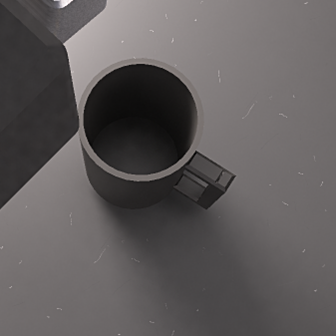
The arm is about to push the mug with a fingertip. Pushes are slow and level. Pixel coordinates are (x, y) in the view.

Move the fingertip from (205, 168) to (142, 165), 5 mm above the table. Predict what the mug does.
It slides along with almost no turn.
